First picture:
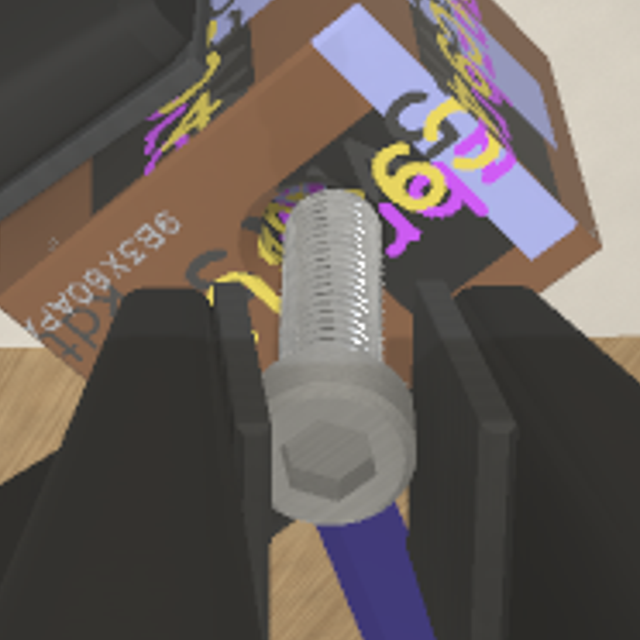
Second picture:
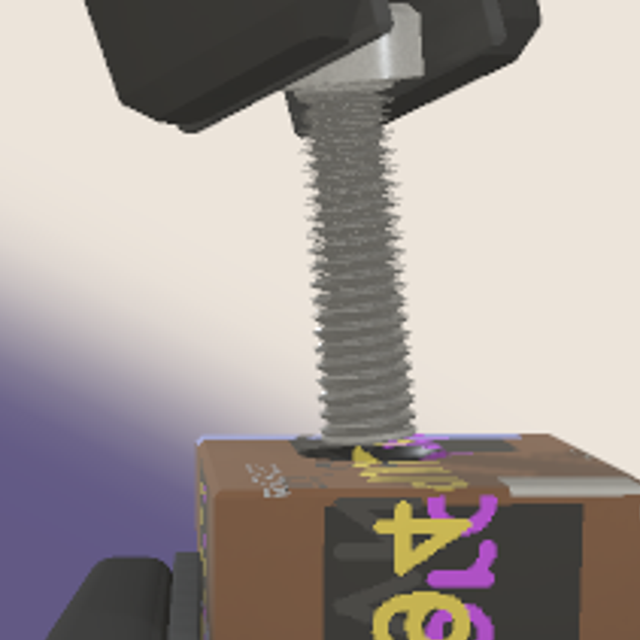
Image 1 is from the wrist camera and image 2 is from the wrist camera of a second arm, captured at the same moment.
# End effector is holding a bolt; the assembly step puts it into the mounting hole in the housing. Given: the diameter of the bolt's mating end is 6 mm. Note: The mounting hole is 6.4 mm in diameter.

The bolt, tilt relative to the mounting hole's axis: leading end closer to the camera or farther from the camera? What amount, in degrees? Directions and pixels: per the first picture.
3 degrees farther

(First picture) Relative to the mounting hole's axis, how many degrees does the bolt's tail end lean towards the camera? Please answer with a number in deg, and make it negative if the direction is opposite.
3

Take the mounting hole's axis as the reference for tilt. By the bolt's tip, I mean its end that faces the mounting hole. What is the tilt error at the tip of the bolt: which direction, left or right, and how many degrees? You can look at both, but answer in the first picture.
Right, 4°

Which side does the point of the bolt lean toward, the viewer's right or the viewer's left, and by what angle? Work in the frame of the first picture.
The viewer's right, 4°

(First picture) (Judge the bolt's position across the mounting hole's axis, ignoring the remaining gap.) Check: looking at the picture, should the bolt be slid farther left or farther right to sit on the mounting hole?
Farther left

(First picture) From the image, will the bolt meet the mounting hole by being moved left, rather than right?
Yes

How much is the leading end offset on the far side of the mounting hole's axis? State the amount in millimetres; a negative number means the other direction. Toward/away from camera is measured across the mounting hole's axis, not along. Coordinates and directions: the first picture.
-1
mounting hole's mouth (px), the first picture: (312, 240)
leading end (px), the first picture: (333, 229)
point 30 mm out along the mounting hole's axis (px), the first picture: (349, 553)
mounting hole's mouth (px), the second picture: (373, 453)
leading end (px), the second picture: (369, 437)
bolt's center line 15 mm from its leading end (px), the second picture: (350, 181)
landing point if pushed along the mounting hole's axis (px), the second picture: (369, 450)
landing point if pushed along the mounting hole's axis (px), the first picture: (332, 223)

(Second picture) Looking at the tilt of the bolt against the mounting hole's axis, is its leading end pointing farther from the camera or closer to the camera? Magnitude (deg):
2 degrees farther

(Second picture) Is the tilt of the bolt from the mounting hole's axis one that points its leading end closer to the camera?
no

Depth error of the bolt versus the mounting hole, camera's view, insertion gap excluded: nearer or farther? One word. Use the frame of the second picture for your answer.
farther

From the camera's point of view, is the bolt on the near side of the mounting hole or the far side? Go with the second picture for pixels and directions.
The far side.
